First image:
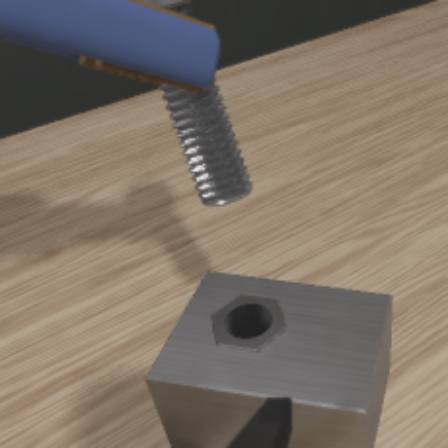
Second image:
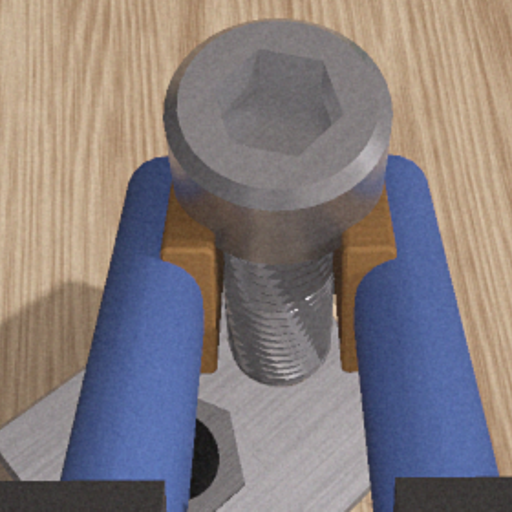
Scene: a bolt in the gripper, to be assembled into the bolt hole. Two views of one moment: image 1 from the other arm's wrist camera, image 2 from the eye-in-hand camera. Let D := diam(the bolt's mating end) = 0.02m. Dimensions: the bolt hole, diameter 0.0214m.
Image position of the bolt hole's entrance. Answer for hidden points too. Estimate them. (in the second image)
(175, 455)
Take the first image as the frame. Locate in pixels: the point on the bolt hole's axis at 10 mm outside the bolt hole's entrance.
(245, 304)
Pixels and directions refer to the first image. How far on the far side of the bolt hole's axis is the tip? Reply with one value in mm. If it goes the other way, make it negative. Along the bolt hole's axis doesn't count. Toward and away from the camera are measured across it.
-3
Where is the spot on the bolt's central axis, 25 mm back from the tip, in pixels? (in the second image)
(279, 284)
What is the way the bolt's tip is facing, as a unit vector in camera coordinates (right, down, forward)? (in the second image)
[0.00, 0.56, 0.83]
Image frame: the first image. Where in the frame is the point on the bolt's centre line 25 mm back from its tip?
(204, 129)
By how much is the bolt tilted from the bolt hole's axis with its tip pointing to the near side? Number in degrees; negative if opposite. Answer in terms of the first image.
16
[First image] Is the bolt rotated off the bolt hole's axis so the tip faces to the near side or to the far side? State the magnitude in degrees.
16° to the near side
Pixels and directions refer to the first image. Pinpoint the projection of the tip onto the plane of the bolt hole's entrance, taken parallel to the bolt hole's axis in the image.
(251, 325)
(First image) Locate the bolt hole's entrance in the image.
(248, 320)
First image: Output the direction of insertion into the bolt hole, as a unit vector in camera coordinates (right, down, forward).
[0.00, 0.74, 0.67]
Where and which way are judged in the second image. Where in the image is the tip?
(279, 339)
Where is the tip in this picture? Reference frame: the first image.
(227, 196)
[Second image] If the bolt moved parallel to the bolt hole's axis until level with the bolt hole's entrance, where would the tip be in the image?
(189, 457)
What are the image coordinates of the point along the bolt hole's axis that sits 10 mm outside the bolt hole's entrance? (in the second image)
(186, 440)
